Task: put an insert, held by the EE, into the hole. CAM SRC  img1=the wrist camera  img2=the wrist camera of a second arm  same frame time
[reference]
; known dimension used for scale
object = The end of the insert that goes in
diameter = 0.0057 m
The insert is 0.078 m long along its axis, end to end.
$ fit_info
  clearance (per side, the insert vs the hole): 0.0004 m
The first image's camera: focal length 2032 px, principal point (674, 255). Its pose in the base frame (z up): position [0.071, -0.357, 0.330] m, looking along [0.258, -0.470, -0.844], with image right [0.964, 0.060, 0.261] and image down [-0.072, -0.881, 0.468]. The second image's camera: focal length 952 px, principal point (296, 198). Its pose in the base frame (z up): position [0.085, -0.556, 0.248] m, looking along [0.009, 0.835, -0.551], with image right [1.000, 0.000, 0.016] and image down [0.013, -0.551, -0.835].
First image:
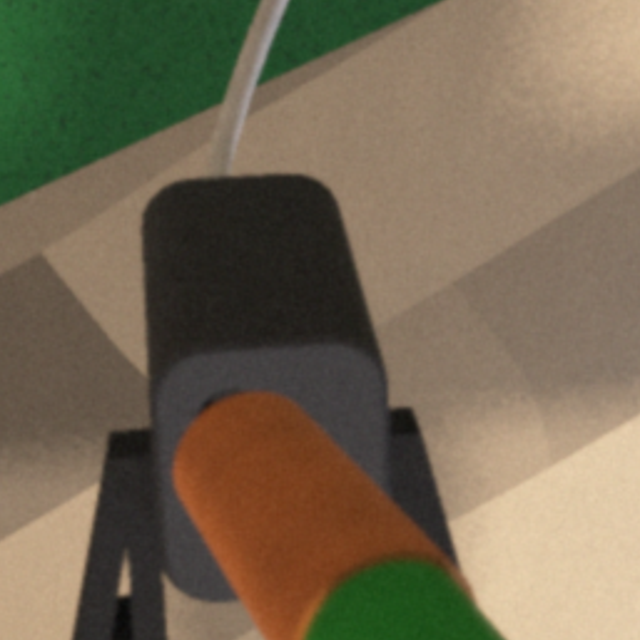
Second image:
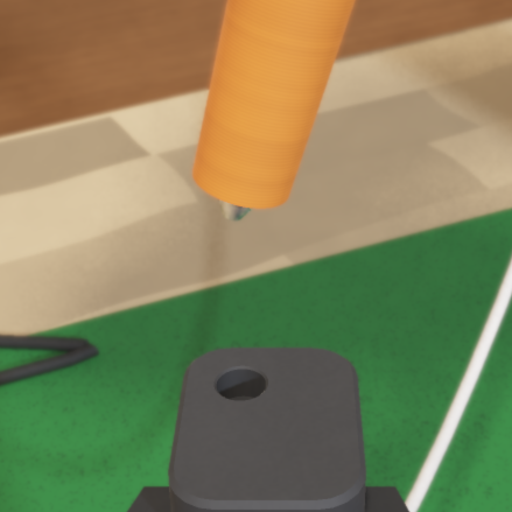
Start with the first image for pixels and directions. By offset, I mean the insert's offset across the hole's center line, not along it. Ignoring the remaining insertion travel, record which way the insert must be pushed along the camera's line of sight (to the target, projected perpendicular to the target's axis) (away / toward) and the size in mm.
Away, 8.9 mm

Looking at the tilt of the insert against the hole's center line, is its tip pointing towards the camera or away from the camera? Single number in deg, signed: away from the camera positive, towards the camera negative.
-0.1

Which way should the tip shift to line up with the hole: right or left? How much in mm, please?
right, 0.6 mm

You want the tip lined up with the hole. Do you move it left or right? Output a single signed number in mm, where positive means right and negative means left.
0.6
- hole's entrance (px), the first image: (232, 420)
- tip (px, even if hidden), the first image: (228, 435)
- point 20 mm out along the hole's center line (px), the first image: (245, 523)
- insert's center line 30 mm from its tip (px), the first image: (355, 600)
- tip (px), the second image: (232, 215)
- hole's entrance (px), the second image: (241, 382)
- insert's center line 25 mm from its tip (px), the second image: (281, 33)
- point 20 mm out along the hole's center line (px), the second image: (236, 250)
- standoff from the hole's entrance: 19.9 mm
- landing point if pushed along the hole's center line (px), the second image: (236, 341)
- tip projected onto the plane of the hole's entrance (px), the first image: (216, 339)
